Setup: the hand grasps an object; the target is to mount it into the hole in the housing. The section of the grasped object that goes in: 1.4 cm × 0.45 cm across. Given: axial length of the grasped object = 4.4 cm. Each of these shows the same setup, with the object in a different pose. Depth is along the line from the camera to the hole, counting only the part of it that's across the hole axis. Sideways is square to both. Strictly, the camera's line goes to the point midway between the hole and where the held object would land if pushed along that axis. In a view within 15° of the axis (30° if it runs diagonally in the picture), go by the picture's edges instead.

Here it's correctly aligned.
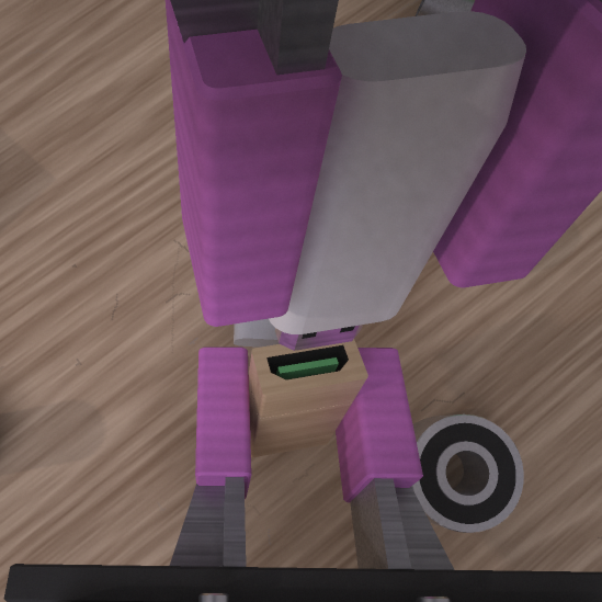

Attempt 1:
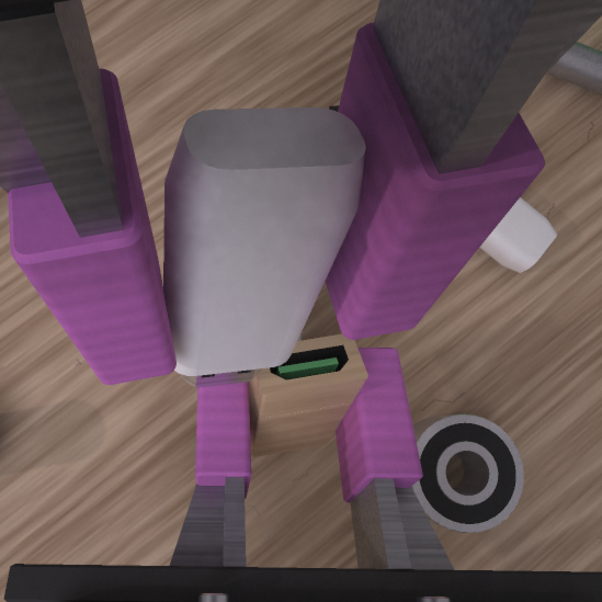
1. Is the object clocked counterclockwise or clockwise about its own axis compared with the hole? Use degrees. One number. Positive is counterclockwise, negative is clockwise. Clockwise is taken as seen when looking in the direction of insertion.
0

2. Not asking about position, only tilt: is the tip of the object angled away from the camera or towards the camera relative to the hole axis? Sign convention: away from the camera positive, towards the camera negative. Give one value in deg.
-2

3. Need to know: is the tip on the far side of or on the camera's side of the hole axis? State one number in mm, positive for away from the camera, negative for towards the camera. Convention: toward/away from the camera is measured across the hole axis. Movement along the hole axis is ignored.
-8

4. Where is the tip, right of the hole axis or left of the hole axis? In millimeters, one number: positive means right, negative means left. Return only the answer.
-15

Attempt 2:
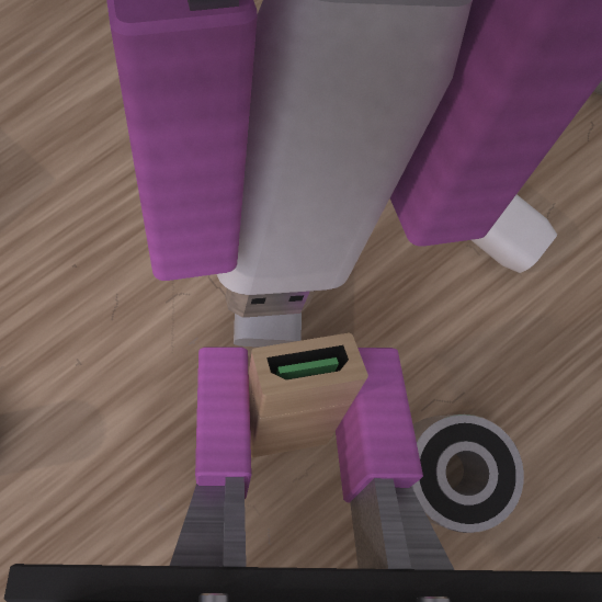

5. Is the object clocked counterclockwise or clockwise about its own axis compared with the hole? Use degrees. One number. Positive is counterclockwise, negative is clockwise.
-1

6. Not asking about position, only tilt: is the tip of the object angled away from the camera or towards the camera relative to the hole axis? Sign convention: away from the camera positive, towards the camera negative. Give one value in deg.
-3

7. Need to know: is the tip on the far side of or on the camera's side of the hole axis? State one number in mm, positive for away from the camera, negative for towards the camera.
2

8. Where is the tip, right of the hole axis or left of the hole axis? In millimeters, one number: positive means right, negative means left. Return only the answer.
-9

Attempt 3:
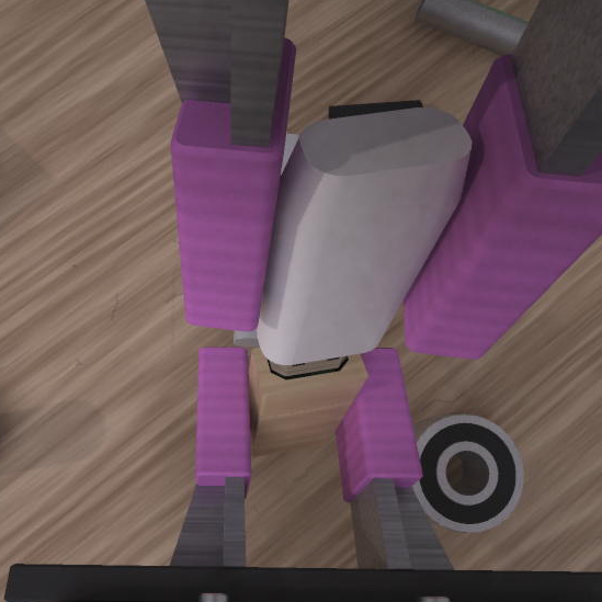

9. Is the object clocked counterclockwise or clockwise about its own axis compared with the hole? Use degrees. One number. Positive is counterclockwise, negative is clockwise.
0

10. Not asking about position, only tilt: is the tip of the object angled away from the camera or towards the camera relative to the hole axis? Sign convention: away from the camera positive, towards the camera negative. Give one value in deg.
0

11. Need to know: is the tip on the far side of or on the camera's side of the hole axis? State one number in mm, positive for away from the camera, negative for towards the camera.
0

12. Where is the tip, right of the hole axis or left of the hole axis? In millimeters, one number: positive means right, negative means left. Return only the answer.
0

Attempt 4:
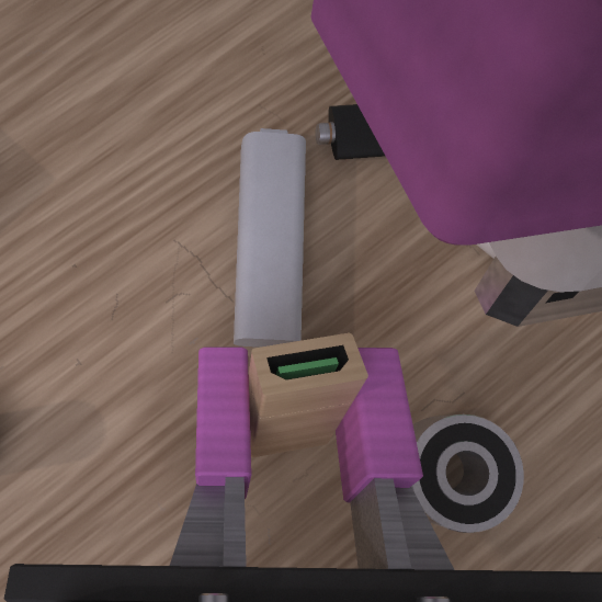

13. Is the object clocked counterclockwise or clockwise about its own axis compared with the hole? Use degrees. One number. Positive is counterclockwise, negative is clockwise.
-3

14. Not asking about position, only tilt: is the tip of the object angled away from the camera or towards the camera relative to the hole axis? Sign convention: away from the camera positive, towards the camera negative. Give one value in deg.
5

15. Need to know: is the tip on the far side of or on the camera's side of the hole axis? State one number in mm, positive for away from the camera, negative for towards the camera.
-6

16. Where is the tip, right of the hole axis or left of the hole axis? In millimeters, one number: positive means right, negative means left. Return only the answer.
21

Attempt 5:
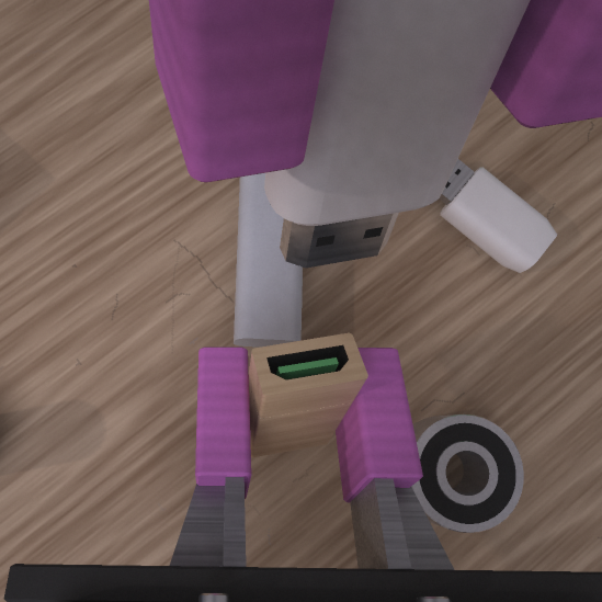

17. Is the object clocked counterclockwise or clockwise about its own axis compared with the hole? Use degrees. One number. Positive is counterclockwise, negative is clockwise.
2

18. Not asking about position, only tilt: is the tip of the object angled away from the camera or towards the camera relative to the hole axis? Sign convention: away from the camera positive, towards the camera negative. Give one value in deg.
-5

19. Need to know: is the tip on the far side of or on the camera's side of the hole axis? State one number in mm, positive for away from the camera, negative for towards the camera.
0

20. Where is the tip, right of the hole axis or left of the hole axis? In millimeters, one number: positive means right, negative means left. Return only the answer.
-2

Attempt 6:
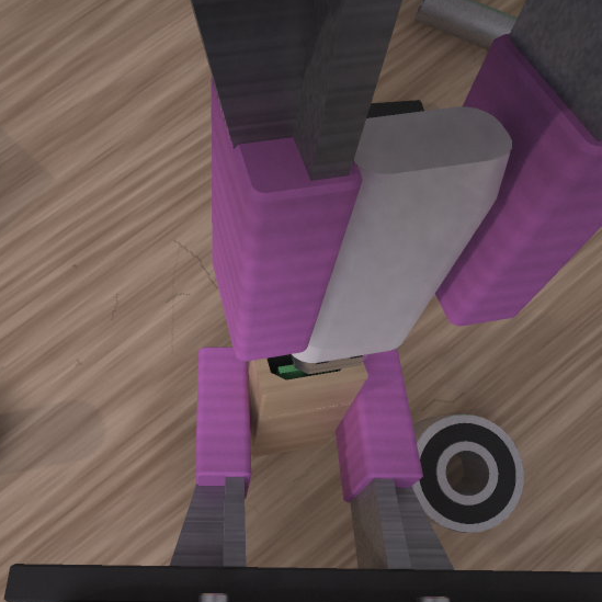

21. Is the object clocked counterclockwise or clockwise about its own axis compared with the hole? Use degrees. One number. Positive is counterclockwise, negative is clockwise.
0

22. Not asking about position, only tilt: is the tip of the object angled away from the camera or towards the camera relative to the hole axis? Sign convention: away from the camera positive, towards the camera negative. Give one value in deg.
0

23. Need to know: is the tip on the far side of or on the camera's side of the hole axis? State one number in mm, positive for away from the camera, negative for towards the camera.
2

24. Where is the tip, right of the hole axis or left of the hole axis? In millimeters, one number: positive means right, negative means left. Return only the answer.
3

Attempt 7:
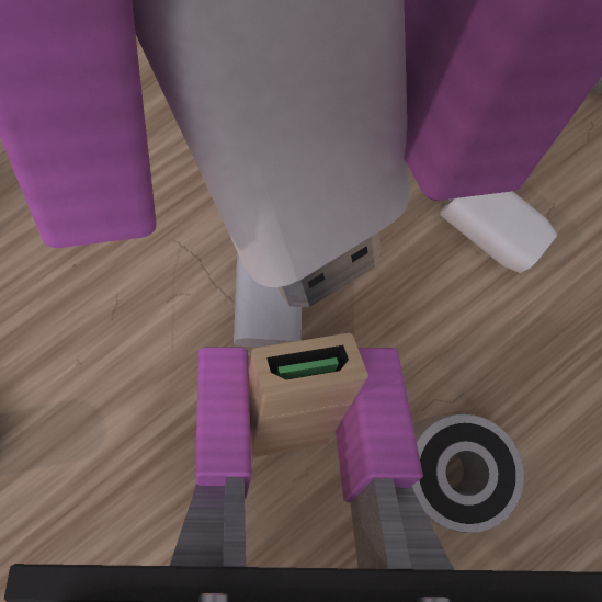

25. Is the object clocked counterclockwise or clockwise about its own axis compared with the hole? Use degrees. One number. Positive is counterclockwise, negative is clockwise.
13

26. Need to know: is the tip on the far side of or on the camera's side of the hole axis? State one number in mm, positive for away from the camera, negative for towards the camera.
-1

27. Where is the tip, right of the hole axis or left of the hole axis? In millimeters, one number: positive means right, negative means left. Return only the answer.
-1
